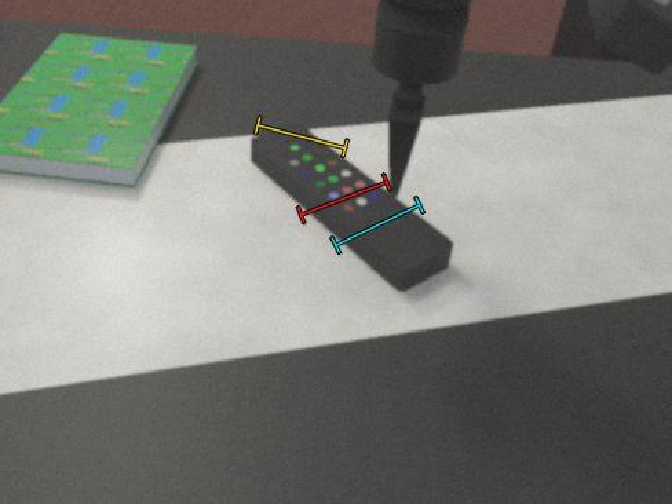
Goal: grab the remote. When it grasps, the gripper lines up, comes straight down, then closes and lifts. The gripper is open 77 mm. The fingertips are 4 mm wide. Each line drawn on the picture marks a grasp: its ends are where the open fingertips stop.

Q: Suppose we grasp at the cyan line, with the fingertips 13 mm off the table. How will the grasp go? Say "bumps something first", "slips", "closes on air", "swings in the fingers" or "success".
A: success
